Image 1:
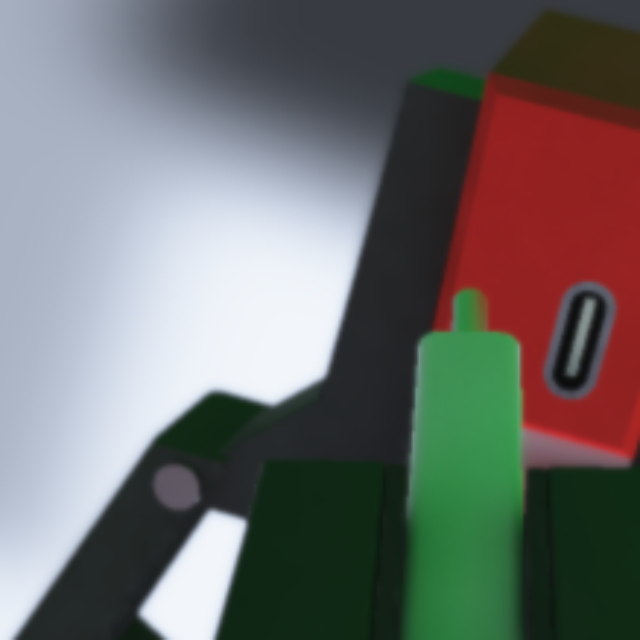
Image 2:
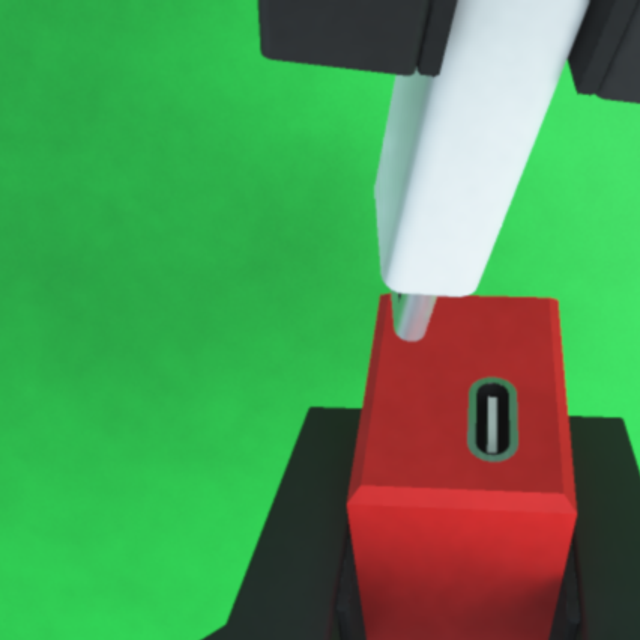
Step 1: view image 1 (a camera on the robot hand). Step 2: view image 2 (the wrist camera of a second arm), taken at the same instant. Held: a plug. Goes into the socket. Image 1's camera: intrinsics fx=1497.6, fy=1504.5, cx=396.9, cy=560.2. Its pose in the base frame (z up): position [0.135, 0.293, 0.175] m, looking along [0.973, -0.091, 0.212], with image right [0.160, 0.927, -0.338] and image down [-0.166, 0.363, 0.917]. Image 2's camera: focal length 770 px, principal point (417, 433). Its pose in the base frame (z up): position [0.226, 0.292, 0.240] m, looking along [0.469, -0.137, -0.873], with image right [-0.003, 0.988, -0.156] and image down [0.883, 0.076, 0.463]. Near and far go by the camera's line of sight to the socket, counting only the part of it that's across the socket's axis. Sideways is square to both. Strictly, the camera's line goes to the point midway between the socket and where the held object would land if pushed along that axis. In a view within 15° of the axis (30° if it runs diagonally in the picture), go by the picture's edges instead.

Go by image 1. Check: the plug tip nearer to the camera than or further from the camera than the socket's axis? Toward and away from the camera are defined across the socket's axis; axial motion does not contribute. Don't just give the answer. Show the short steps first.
Image 1: tip at (469, 335), socket at (579, 341)
Image 2: tip at (406, 301), socket at (492, 417)
Let g be the gap along the axis, d the offset away from image 1's camera, and s the offset to the right in image 1
s ≈ -7.8 mm
In image 1 it looks 2.3 mm out along the axis: 0.38 g + 0.92 d + 0.08 s = 2.3
In image 2 it looks 8.8 mm out along the axis: 0.68 g - 0.72 d - 0.08 s = 8.8
Solving: g = 10.7 mm, d = -1.2 mm
Final answer: Nearer
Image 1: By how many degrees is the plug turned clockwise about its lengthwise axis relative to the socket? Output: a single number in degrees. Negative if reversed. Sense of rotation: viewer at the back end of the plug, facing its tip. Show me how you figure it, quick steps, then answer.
Across its tip, its midline runs from (452, 334) to (486, 335)
Matched to the socket, that would run from (452, 332) to (486, 337)
So it's rolled about 10° anticlockwise
Final answer: -10
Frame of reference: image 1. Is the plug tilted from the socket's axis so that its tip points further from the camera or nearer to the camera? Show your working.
Tip at (469, 335)
30 mm back along its center line: (462, 627)
If it were straight, that would be at (365, 524)
The difference has a component of 65.4 px further from the camera
At about 14.61 px/mm, that's 65.4 / 14.61 = 4.5 mm
Its back end leans asin(4.5 / 30) = 9° that way, so its tip points nearer to the camera
Final answer: Nearer
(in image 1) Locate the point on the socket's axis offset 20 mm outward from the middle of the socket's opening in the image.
(539, 447)
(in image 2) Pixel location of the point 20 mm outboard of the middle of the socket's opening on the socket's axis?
(508, 218)
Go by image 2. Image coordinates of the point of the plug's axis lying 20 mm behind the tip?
(467, 83)
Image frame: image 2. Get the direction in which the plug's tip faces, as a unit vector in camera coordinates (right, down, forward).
[-0.19, 0.49, 0.85]
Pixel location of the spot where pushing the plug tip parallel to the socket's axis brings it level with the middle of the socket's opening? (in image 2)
(409, 394)
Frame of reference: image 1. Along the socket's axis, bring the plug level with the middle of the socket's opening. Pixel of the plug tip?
(495, 287)
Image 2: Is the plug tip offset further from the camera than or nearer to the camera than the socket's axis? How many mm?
Further, 2.7 mm
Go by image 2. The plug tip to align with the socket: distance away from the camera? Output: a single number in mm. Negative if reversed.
-2.7
